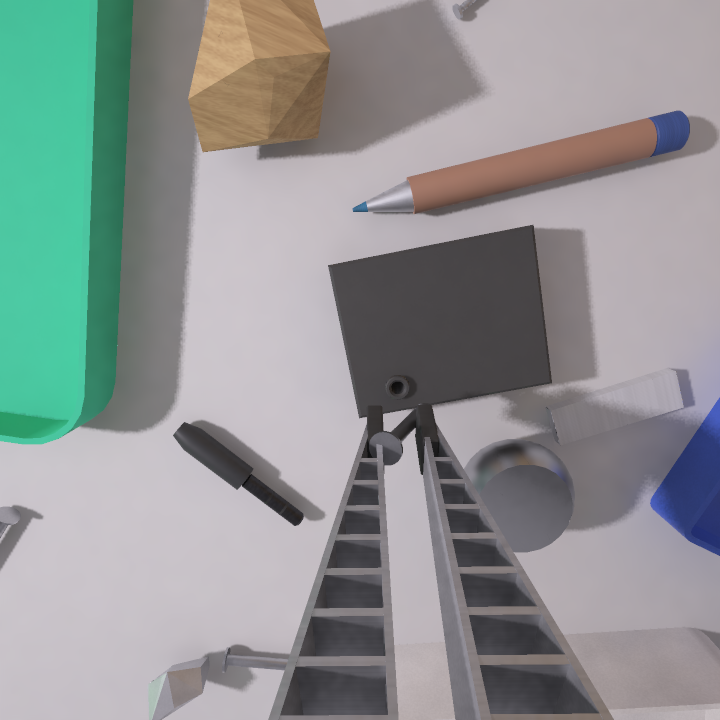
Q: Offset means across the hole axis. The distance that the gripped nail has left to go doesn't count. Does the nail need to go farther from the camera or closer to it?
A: Closer to the camera, by 9 mm.
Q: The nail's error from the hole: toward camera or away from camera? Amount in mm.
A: Away from camera, 9 mm.
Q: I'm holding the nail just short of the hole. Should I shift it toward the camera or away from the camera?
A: I should shift it toward the camera.
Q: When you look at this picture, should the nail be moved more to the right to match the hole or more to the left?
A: left
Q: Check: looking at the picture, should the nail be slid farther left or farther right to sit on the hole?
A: Farther left
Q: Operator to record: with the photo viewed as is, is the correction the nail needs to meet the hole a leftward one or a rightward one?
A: Leftward
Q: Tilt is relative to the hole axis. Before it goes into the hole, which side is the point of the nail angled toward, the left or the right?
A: It's angled toward the right.
